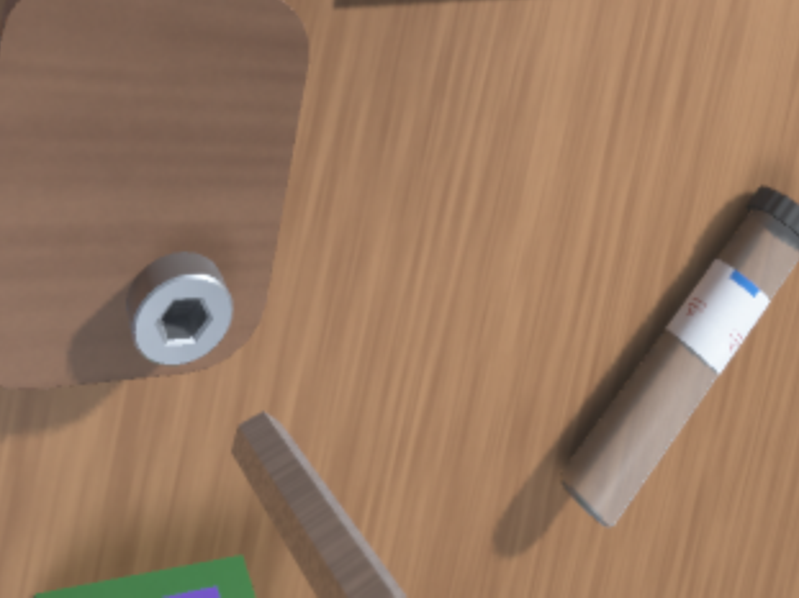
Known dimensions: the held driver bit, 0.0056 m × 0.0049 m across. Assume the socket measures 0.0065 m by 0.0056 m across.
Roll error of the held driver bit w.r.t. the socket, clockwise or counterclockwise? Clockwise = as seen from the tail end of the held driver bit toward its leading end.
Counterclockwise
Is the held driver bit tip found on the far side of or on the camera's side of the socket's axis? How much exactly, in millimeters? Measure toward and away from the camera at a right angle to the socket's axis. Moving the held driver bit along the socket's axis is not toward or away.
1 mm to the camera's side
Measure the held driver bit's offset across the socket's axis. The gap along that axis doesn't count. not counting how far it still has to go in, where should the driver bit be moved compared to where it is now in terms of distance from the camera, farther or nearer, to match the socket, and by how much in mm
farther, 1 mm
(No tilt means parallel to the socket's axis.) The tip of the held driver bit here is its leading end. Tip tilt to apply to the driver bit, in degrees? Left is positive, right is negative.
-6°
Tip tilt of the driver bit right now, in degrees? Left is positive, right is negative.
+6°
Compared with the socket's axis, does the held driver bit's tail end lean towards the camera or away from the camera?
Towards
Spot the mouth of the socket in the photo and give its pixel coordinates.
[184, 321]
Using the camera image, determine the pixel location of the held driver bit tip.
[255, 435]
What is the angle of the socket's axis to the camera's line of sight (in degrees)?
30
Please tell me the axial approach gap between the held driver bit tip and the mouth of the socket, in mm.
31
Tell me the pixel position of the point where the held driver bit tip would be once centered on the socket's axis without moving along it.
[232, 460]
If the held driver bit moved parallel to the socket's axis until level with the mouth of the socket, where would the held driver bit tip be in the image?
[202, 303]
